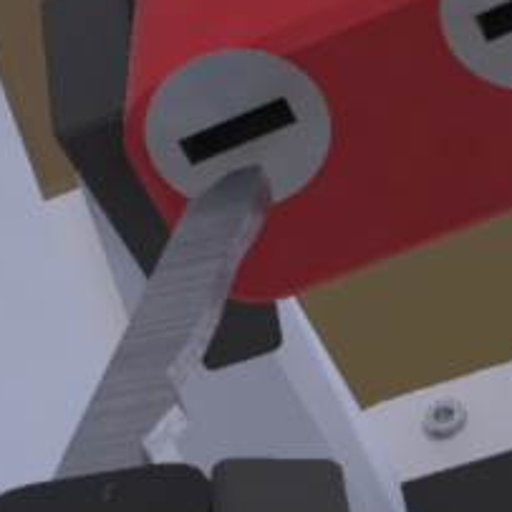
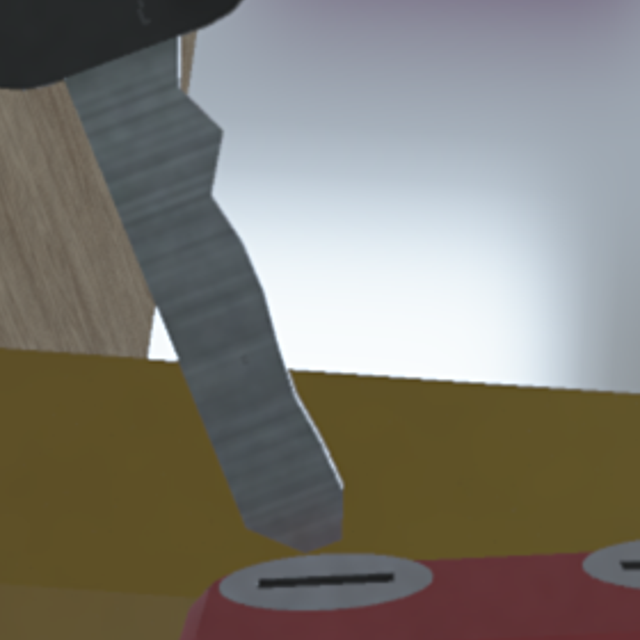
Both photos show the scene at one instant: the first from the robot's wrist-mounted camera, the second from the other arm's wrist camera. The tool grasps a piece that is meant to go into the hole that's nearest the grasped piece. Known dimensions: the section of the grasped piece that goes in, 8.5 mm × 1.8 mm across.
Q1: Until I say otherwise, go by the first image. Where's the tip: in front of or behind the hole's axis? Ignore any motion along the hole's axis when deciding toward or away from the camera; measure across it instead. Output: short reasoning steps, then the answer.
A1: The first image: tip at (250, 176), hole at (237, 131)
The second image: tip at (323, 543), hole at (326, 581)
Let g be the gap along the axis, d the offset away from the first image's camera, and s the offset to the right in the first image
s ≈ 1.0 mm
In the first image it looks 3.5 mm out along the axis: 0.51 g + 0.86 d - 0.01 s = 3.5
In the second image it looks 2.5 mm out along the axis: 0.97 g - 0.23 d - 0.12 s = 2.5
Solving: g = 3.2 mm, d = 2.2 mm
=> behind
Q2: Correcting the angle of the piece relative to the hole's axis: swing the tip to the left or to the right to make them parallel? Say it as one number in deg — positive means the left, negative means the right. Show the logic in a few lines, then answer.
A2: Tip at (250, 176)
30 mm back along its center line: (124, 446)
If it were straight, that would be at (251, 415)
The difference has a component of 128.8 px to the left
At about 15.02 px/mm, that's 128.8 / 15.02 = 8.6 mm
Its rear end leans asin(8.6 / 30) = 17° that way, so its tip points to the right
=> 17
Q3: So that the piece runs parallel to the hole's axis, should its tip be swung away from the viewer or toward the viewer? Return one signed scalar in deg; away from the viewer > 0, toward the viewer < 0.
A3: 8
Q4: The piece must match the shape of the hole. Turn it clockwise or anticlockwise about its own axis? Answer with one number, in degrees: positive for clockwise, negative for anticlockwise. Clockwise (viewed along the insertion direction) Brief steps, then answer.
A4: Across its tip, its midline runs from (245, 167) to (256, 185)
Matched to the hole, that would run from (245, 167) to (255, 185)
So it's rolled about 2° anticlockwise
=> 2
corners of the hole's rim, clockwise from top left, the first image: (176, 140), (284, 95), (298, 121), (191, 165)
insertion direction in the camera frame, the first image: [0.10, -0.52, 0.85]
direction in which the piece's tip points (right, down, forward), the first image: [0.37, -0.61, 0.70]
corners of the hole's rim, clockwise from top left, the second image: (258, 579), (394, 572), (394, 582), (256, 589)
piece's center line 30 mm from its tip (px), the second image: (152, 114)
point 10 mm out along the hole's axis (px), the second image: (319, 436)
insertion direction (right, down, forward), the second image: [0.03, 0.98, 0.19]
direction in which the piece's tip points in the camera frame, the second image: [0.35, 0.92, 0.19]
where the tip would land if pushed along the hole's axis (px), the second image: (325, 590)
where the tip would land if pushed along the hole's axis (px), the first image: (250, 154)
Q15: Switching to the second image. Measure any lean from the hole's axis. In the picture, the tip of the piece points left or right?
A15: right
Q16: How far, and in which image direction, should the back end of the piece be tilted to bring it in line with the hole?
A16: 18° to the right
